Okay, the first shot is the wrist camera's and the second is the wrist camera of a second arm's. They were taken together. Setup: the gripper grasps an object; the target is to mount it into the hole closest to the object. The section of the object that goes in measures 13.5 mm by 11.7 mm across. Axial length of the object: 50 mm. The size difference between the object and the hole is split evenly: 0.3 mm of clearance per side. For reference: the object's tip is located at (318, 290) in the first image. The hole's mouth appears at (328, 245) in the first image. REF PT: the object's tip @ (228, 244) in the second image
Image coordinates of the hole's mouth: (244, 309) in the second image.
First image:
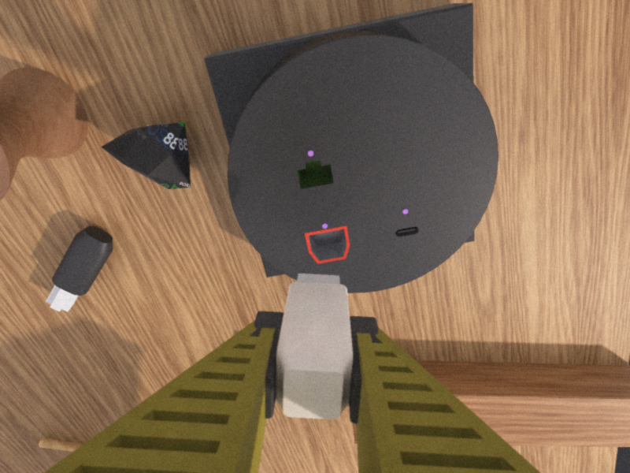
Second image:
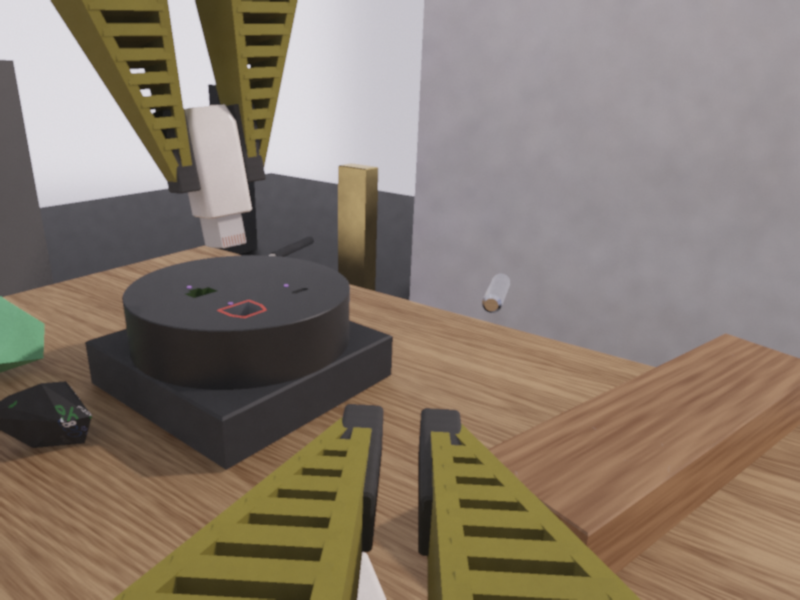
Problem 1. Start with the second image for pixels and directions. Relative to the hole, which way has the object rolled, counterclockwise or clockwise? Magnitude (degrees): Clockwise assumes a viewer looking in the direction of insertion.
13° clockwise
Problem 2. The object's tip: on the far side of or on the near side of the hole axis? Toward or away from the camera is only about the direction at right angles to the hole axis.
Near side
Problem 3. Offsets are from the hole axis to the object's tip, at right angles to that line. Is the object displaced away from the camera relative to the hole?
No
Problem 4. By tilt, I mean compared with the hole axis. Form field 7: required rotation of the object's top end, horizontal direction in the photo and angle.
Right, 7°
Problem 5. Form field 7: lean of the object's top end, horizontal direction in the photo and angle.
Left, 7°
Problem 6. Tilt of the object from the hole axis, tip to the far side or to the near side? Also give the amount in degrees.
6° to the near side
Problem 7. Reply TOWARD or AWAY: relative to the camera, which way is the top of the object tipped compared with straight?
AWAY
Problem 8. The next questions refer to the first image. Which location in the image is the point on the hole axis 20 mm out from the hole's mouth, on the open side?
(332, 274)
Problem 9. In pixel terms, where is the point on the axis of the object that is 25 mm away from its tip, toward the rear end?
(315, 331)
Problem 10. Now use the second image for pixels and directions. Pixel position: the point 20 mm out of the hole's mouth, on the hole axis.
(241, 262)
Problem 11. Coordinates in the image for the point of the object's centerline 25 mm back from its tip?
(215, 178)
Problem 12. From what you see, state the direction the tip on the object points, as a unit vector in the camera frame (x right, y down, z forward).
[0.10, 0.95, 0.30]
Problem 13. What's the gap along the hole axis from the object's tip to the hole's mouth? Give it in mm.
28.6 mm
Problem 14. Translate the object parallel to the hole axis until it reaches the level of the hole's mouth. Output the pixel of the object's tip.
(232, 312)
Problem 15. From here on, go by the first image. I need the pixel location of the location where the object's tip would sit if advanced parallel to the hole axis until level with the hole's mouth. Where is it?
(314, 247)
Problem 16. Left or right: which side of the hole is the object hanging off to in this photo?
left
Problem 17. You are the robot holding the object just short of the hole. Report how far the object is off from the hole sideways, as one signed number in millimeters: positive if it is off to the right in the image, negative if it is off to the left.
-5.4 mm
